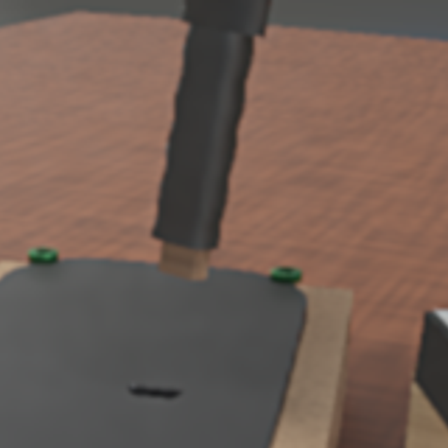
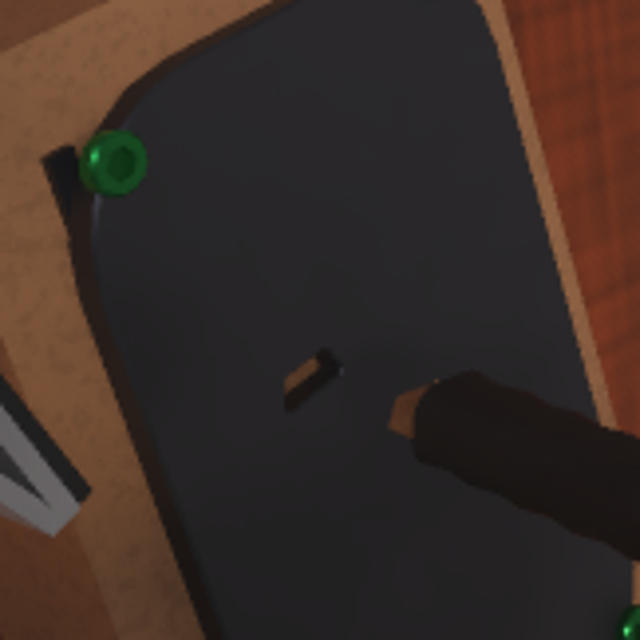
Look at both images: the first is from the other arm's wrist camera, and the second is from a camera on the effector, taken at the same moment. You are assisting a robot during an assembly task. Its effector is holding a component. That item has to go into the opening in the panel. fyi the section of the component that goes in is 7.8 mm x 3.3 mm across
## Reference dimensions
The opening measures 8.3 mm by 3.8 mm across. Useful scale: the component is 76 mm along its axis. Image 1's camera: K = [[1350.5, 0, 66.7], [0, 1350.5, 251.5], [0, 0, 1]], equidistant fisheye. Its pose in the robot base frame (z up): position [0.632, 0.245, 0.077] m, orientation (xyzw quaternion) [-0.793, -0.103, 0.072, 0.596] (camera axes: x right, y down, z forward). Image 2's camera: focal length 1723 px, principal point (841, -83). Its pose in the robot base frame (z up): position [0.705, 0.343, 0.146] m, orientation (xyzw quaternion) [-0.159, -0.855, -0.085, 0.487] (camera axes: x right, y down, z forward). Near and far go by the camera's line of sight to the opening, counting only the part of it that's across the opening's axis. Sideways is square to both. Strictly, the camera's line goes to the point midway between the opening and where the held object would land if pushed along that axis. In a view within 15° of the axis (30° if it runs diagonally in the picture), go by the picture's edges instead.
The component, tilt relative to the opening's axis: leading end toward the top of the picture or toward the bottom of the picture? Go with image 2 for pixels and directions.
up

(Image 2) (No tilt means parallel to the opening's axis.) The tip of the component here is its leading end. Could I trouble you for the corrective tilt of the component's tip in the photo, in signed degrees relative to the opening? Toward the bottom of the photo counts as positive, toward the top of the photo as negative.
+9°

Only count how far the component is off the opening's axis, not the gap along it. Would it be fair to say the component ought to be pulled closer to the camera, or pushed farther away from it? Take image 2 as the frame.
pushed

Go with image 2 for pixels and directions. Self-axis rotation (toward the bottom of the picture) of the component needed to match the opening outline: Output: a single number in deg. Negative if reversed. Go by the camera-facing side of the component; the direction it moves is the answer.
16

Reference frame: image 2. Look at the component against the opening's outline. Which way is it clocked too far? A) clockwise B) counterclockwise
A

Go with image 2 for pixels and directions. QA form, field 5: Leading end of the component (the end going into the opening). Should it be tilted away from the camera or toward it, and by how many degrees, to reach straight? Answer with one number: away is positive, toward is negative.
-2°
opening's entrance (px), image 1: (154, 391)
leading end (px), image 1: (178, 274)
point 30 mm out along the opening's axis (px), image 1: (159, 205)
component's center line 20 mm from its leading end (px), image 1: (202, 143)
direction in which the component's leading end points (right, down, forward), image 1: [-0.16, 0.96, 0.22]
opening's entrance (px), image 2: (312, 378)
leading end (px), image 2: (417, 402)
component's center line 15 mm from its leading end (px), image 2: (519, 446)
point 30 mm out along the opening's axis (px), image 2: (518, 415)
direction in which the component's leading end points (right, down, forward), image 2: [-0.80, -0.12, 0.58]
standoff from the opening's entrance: 20.2 mm
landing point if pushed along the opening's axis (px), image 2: (281, 377)
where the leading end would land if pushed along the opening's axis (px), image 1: (174, 400)
